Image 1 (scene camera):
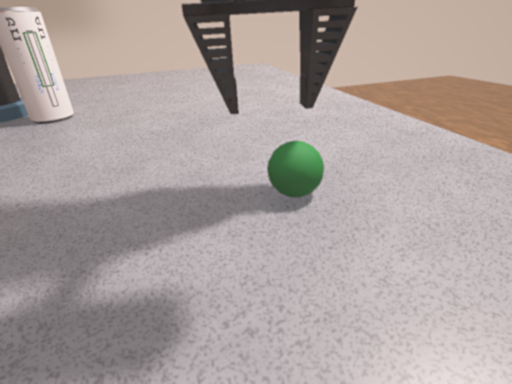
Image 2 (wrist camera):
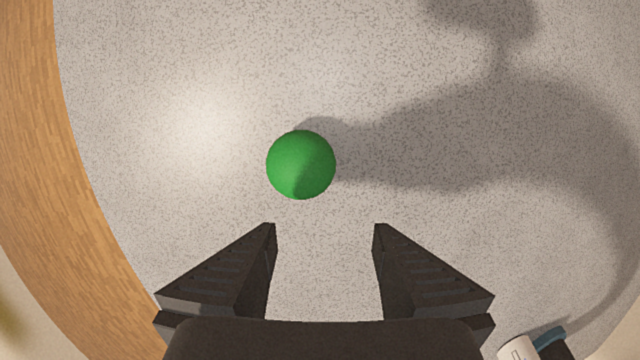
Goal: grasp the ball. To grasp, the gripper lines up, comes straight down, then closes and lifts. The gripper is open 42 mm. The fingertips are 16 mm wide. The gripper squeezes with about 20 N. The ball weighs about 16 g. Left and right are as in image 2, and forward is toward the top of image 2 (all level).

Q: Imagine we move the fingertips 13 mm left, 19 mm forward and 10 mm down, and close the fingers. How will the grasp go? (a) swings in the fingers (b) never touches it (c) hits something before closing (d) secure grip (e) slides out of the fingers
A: b
